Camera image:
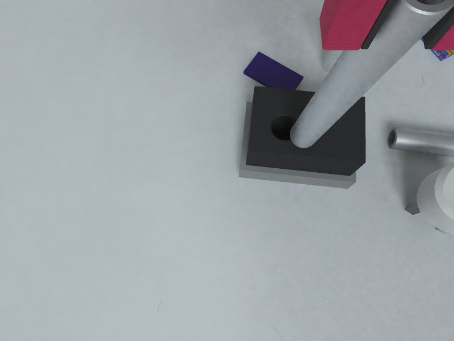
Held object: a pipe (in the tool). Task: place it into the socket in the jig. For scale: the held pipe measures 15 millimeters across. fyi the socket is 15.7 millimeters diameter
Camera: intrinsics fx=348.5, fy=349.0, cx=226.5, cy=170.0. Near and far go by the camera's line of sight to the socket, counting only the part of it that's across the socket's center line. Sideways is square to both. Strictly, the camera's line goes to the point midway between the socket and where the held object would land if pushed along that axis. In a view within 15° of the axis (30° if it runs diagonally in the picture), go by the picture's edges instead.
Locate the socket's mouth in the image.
(284, 127)

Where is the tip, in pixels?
(303, 135)

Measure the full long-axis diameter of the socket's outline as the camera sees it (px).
27

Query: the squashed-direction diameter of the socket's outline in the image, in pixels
24

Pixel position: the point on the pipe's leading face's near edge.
(298, 146)

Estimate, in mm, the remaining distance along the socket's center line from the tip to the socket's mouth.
5.9 mm

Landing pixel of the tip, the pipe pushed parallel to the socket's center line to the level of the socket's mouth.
(301, 139)

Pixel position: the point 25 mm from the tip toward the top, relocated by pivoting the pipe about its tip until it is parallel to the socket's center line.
(313, 114)

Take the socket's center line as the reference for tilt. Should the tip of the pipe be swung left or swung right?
It should be swung right.

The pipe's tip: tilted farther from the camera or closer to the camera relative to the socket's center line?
farther

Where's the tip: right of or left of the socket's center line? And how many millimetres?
11.2 mm right

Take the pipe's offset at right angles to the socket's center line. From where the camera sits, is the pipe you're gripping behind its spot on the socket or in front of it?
In front

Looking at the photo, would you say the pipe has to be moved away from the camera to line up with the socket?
Yes
